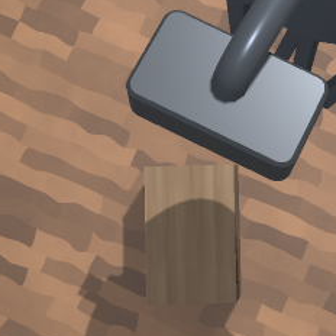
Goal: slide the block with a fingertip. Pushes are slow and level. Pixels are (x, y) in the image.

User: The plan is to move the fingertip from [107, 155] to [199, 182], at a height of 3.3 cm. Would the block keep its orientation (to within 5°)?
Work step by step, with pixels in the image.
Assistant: In the image, it goes mostly right.
The center of mass is at [194, 232].
The push's line passes above the center of mass.
Pushing right, above the center of mass, turns it clockwise.
Answer: No
